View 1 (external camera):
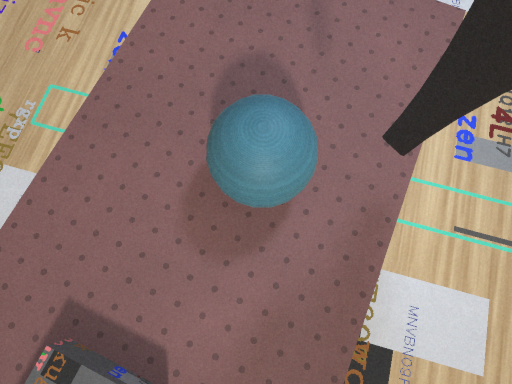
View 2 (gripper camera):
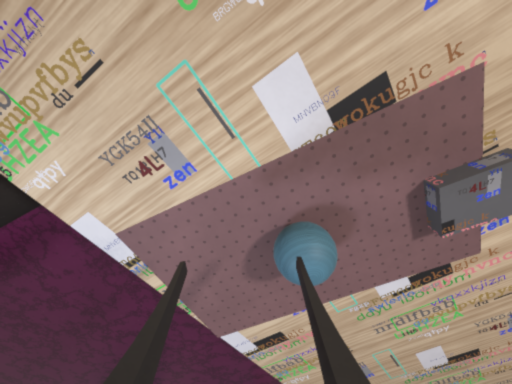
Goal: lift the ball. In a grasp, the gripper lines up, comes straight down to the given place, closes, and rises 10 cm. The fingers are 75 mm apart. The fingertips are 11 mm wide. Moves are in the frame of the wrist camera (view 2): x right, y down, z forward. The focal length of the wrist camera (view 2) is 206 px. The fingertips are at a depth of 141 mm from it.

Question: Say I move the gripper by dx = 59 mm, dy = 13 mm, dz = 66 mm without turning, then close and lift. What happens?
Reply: It's held firmly, and lifts cleanly.

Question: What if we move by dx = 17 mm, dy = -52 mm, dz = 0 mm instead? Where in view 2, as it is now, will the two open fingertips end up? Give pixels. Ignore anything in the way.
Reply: (211, 190) and (321, 186)

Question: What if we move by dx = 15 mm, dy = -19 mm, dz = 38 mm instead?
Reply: (218, 228) and (304, 224)

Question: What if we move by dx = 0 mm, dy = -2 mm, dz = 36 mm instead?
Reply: (200, 248) and (288, 245)

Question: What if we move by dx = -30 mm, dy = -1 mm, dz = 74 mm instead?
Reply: (181, 239) and (254, 236)
